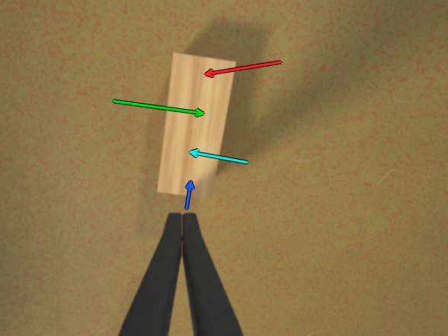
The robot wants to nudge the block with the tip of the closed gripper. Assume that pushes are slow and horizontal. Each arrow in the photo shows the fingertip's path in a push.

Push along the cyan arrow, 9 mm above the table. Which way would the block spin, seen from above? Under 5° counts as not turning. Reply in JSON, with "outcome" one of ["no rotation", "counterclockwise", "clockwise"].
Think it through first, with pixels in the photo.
The push goes from (247, 162) to (191, 152).
In the photo, it goes mostly left.
The center of mass is at (193, 128).
The push's line passes below the center of mass.
Pushing left, below the center of mass, turns it clockwise.
Answer: {"outcome": "clockwise"}
